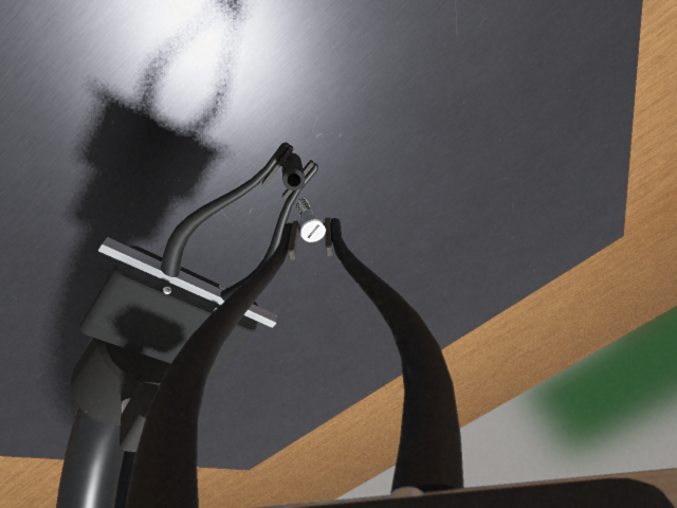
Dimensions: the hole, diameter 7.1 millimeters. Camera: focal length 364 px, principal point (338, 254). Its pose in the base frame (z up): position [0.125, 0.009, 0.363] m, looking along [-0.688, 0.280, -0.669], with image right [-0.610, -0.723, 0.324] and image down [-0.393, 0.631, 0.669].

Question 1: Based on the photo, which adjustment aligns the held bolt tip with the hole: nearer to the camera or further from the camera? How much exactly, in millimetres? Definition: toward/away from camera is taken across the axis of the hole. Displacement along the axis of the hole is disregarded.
4.3 mm nearer

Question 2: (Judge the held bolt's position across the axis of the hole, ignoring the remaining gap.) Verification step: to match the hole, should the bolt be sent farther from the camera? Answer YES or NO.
NO

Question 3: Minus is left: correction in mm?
-2.1 mm

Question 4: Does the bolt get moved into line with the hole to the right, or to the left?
left

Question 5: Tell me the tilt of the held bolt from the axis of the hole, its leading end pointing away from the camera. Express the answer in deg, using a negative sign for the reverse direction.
-6

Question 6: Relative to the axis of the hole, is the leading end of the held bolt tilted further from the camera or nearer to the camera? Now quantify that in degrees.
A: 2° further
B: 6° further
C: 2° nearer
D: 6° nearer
D

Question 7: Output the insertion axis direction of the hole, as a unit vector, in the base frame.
[-0.26, 0.00, -0.97]

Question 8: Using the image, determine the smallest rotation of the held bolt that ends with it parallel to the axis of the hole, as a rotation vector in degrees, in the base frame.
[-2, 9, 0]

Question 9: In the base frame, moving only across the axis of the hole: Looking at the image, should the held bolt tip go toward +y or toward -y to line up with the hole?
-y

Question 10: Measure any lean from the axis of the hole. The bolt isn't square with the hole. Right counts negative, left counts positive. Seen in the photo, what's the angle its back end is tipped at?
-7°

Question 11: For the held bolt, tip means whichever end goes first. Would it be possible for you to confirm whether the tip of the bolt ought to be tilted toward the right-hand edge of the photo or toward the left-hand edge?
It ought to be tilted toward the right-hand edge.

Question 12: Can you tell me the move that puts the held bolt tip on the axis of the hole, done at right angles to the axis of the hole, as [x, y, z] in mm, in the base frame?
[4.5, -1.0, -1.2]

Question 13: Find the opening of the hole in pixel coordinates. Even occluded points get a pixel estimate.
(294, 180)

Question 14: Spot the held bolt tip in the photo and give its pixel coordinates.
(302, 203)

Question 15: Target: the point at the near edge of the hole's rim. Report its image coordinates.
(292, 173)

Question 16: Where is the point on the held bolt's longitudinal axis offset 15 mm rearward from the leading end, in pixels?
(308, 220)

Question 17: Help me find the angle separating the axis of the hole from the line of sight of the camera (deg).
22

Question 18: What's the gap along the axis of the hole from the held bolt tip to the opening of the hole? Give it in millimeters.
19.0 mm

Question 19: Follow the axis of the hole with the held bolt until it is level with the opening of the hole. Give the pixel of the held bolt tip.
(299, 187)

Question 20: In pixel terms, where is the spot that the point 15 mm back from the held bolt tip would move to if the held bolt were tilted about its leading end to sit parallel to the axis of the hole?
(304, 218)
